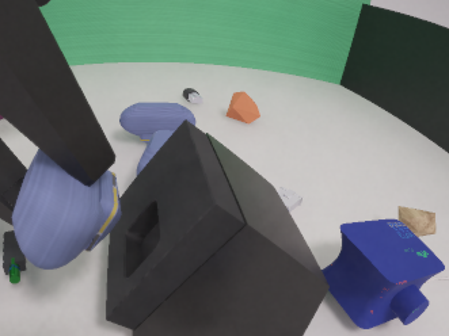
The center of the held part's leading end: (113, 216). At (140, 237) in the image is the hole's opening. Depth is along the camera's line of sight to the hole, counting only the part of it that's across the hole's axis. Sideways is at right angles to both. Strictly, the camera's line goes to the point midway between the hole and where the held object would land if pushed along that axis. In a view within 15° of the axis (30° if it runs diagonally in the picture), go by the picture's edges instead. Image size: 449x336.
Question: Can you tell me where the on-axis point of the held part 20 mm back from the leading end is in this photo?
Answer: (60, 192)
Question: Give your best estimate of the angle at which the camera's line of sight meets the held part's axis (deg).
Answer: 71
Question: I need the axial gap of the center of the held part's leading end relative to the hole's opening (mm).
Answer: 11.1
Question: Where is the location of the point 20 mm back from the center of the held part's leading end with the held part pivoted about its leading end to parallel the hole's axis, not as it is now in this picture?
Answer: (61, 190)
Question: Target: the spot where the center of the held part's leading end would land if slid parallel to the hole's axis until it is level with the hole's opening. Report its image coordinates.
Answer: (140, 229)
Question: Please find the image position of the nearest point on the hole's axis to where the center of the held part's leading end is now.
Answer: (112, 223)
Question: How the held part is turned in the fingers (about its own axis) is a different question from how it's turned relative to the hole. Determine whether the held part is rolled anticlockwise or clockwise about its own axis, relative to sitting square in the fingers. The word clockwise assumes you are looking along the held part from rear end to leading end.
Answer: Anticlockwise
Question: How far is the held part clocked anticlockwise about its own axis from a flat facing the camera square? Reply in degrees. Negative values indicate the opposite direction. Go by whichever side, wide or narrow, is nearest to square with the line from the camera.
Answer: -29
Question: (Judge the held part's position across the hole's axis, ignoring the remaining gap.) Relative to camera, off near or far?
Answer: Far
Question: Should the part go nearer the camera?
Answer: Yes
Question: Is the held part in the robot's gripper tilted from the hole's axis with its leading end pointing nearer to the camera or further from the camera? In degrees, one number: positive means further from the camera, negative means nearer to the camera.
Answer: +3
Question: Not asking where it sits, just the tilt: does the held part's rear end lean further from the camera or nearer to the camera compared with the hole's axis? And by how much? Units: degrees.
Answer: 3 degrees nearer
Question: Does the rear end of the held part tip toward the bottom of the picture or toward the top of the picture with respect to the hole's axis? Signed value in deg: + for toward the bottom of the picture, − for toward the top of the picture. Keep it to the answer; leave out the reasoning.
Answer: +3
